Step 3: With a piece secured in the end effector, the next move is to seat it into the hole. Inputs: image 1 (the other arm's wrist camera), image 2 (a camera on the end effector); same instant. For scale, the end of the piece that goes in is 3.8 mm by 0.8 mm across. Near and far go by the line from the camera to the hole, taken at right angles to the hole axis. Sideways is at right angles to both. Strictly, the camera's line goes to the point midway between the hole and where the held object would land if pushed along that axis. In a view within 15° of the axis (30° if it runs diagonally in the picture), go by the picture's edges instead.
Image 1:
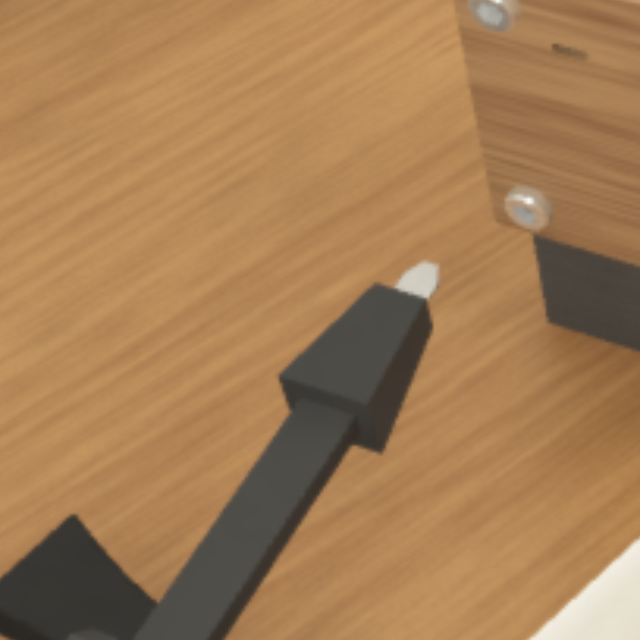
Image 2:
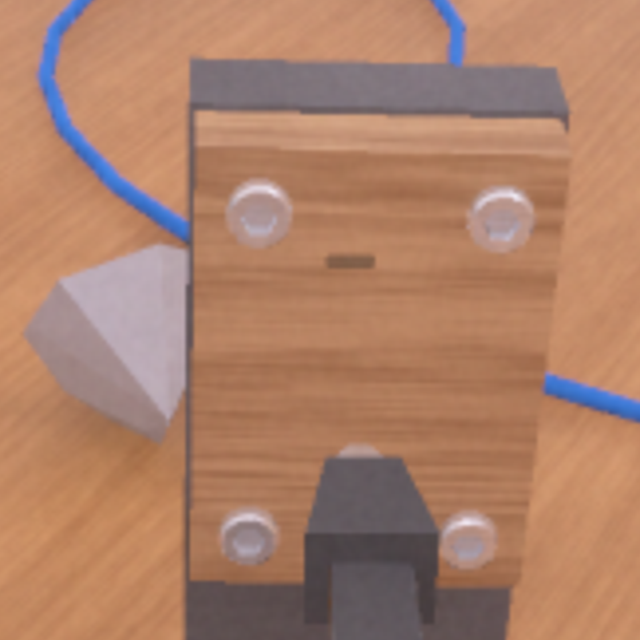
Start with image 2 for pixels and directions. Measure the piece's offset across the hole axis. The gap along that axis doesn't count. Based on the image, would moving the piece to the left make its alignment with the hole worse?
Yes
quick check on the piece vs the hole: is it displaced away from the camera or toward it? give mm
away from the camera, 2 mm
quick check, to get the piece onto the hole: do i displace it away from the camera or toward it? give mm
toward the camera, 2 mm
